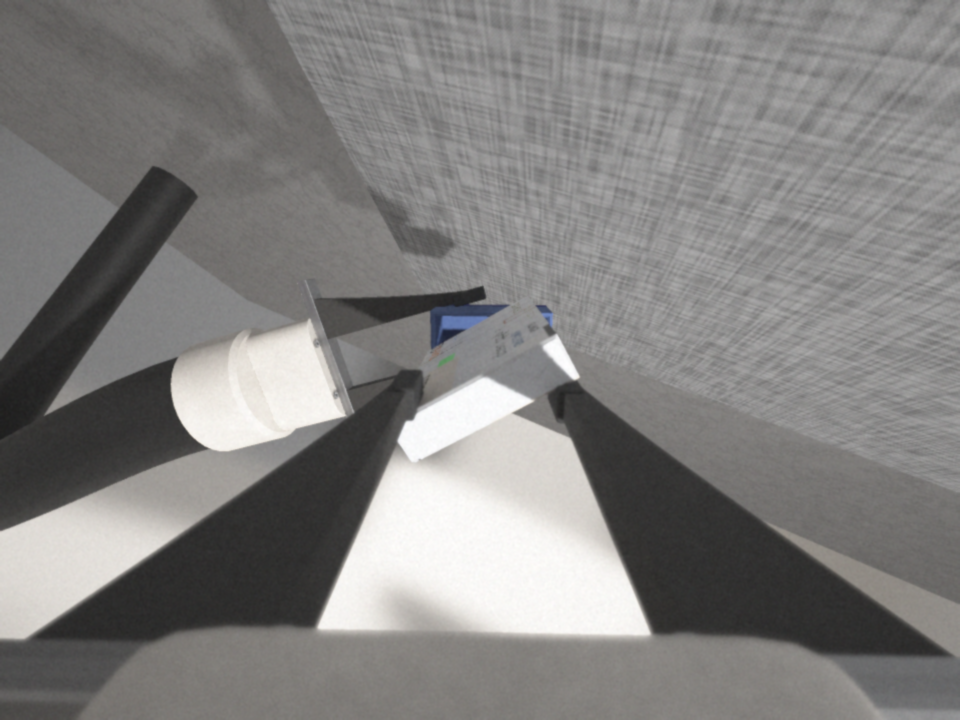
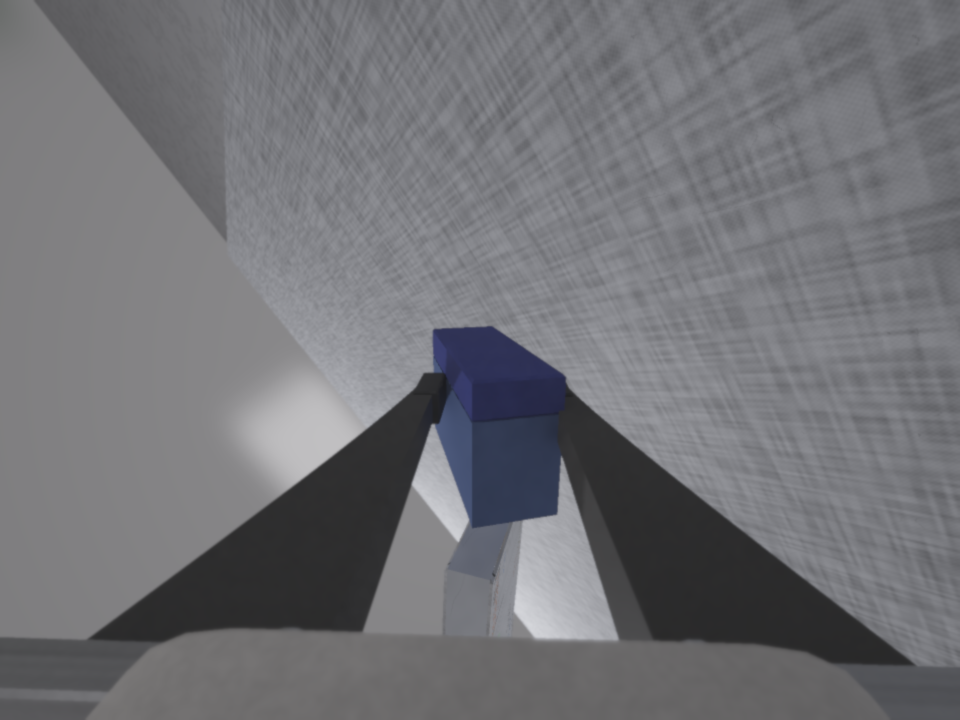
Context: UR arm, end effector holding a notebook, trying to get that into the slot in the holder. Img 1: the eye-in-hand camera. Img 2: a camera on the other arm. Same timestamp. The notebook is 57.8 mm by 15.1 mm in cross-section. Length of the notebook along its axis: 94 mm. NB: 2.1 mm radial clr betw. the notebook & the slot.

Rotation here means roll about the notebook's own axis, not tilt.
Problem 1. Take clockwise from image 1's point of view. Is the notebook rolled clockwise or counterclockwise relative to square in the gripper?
Counterclockwise

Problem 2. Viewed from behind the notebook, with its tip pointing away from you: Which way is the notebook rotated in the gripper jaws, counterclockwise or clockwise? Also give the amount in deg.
30° counterclockwise

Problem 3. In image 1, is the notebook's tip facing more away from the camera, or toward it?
Away

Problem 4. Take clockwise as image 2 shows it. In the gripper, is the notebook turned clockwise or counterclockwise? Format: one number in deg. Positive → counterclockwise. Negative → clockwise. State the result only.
-30
